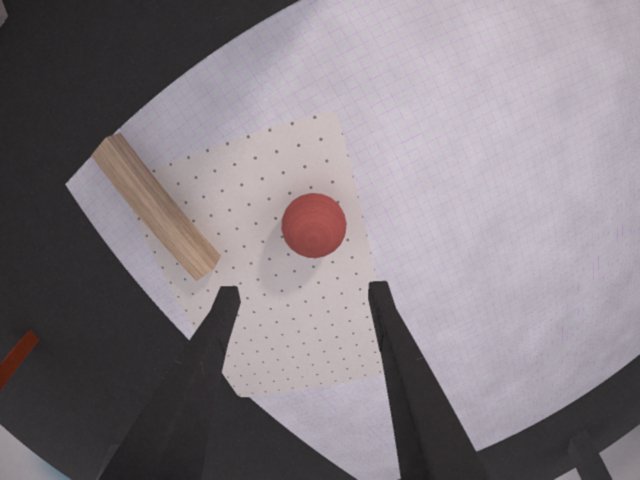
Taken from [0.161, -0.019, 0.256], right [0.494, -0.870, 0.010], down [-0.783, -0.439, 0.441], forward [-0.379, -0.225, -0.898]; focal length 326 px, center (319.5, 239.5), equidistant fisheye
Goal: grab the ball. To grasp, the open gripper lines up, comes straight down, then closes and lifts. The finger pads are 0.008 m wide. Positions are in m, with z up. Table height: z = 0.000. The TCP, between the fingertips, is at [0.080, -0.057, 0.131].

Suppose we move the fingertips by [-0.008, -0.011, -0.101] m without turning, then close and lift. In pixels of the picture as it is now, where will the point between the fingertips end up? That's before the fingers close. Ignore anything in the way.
[314, 229]

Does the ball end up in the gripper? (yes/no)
yes

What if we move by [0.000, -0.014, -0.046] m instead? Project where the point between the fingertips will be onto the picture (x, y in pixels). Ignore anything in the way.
[326, 257]

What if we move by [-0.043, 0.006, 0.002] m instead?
[255, 347]

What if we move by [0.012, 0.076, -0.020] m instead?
[180, 186]

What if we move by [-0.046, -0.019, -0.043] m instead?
[297, 315]
